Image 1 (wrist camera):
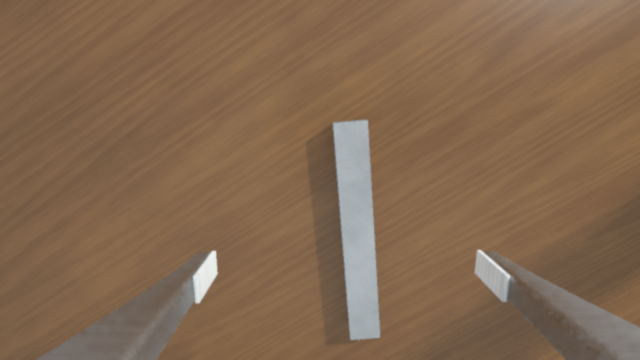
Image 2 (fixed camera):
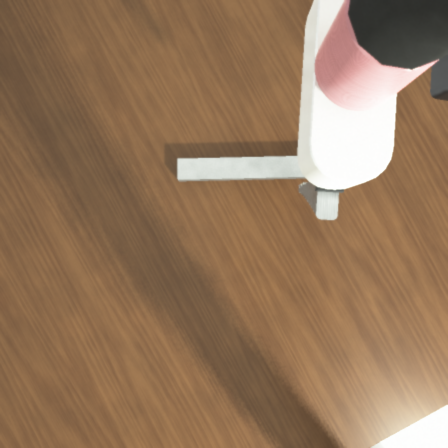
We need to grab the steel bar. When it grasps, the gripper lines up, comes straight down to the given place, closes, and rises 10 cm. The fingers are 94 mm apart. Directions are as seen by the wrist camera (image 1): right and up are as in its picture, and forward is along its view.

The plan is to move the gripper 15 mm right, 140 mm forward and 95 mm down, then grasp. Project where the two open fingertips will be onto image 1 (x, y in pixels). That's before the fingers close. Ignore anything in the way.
[291, 336] and [409, 336]

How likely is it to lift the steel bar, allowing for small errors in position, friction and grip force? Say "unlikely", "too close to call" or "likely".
unlikely

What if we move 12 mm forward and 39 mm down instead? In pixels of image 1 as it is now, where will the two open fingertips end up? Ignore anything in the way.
[226, 353] and [461, 352]

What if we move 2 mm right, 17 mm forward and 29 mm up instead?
[234, 182] and [461, 181]

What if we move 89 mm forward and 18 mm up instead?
[261, 198] and [408, 197]

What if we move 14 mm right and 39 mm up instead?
[256, 154] and [514, 154]
